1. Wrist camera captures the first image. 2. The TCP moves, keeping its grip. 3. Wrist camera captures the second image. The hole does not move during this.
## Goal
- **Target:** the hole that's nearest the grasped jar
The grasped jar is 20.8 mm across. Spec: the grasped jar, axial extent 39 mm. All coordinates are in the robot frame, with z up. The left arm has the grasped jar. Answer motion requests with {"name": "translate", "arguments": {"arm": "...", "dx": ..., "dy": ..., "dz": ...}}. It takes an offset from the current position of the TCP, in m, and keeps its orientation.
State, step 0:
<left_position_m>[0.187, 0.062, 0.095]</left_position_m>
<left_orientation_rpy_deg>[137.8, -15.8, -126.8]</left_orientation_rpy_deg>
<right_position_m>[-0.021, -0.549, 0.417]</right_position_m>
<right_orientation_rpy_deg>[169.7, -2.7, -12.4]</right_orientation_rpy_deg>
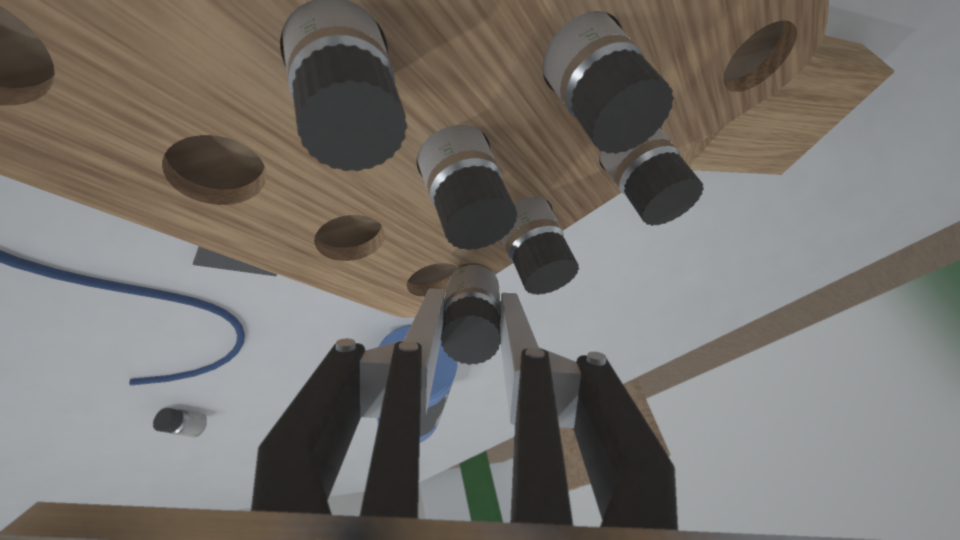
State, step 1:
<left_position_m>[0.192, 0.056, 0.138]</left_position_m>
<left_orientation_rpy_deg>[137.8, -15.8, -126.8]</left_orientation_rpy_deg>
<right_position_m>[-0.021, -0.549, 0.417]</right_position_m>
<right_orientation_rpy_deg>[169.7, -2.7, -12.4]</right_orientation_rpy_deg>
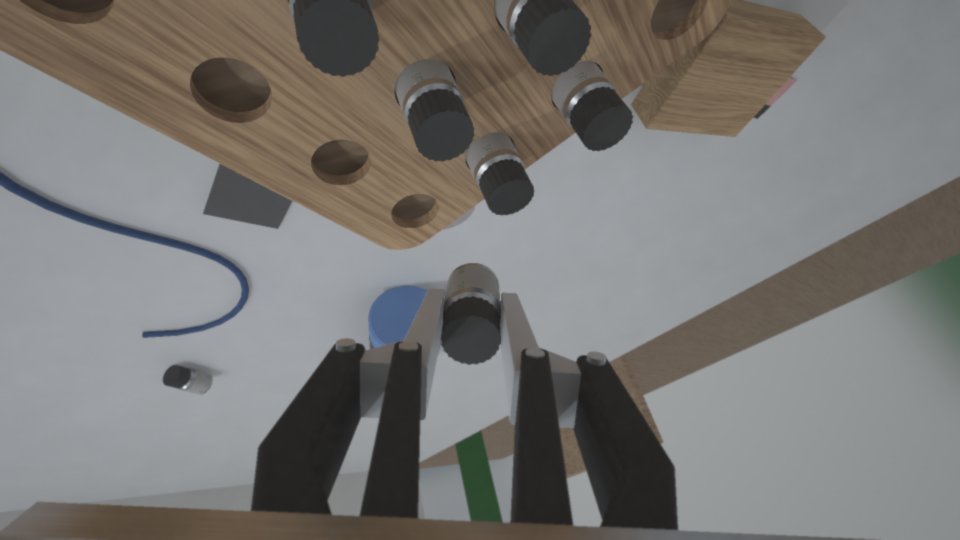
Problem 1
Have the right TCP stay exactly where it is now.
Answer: {"name": "translate", "arguments": {"arm": "right", "dx": 0.000, "dy": 0.000, "dz": 0.000}}
